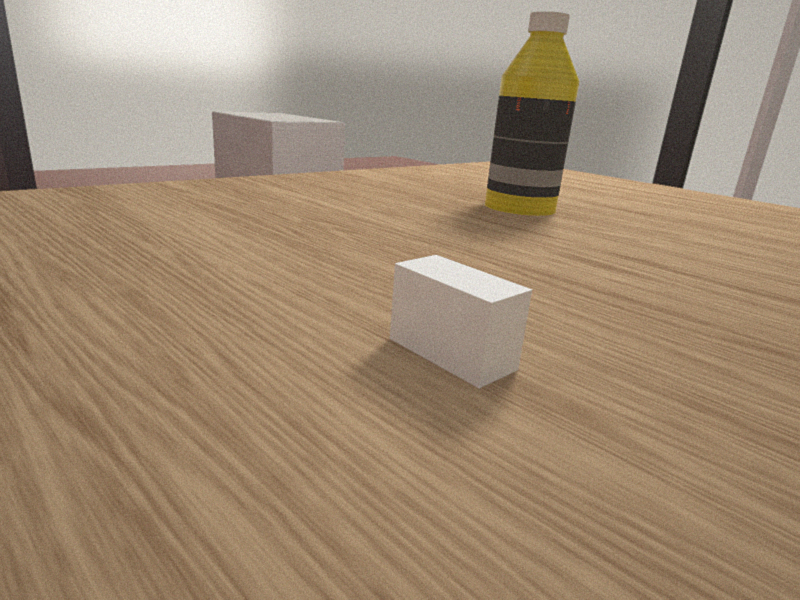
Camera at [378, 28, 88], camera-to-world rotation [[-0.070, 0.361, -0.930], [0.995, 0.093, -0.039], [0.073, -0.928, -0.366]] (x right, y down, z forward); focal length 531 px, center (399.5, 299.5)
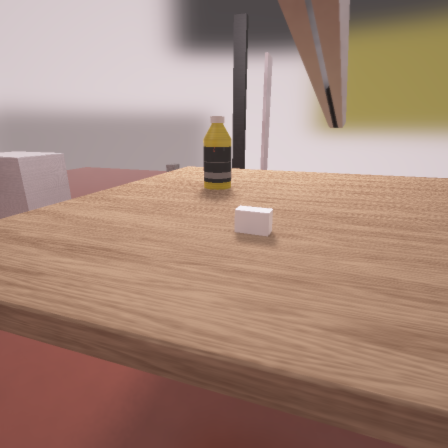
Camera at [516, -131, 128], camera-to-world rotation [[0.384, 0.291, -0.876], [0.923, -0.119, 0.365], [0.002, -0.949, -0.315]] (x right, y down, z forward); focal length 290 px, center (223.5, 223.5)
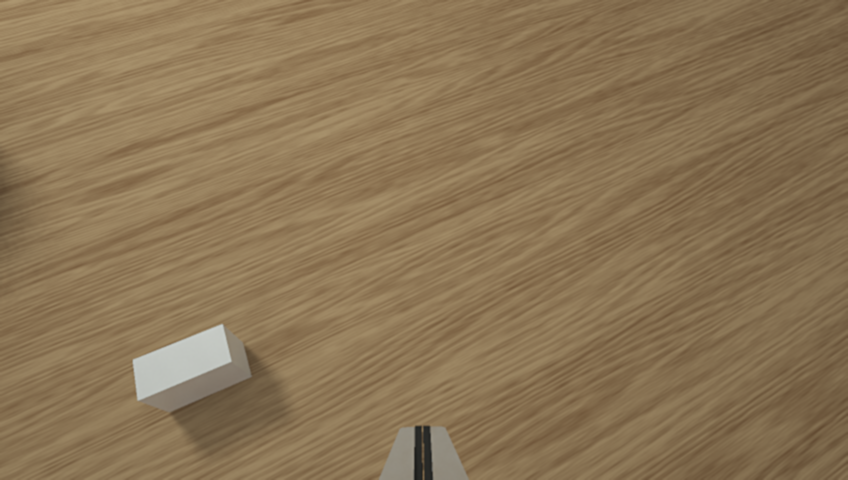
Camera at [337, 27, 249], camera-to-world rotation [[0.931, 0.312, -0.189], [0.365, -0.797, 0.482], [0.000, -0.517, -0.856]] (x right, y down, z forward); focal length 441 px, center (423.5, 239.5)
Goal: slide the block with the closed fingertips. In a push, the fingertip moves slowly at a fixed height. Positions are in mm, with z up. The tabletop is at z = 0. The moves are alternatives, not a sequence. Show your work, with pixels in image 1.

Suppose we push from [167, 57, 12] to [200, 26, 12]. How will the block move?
Center of mass: [455, 315]
Path: [490, 292] to [413, 315]
Looking along the push, its line passes 13 mm right of the center of mass.
Pushing on the right turns it counterclockwise.
Answer: It slides, and turns counterclockwise by about 65° (seen from above).

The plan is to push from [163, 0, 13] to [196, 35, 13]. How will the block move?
Center of mass: [455, 315]
Path: [356, 276] to [436, 313]
The line of the push goes through the center of mass.
That leaves almost no lever to turn it.
Answer: It slides along with almost no turn.

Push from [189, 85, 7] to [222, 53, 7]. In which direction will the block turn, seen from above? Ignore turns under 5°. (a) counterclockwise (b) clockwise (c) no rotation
Center of mass: [455, 315]
Path: [565, 333] to [490, 366]
Looking along the push, its line passes 22 mm left of the center of mass.
Pushing on the left turns it clockwise.
Answer: b

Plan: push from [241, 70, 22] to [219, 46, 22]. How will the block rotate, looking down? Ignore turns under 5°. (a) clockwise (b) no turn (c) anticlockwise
Center of mass: [455, 315]
Path: [565, 354] to [475, 315]
Looking along the push, its line passes 8 mm left of the center of mass.
Pushing on the left turns it clockwise.
Answer: a

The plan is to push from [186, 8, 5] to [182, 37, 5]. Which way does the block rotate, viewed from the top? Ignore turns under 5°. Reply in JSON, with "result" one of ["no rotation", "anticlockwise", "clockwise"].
Center of mass: [455, 315]
Path: [367, 314] to [440, 318]
Looking along the push, its line passes 21 mm left of the center of mass.
Pushing on the left turns it clockwise.
Answer: {"result": "clockwise"}
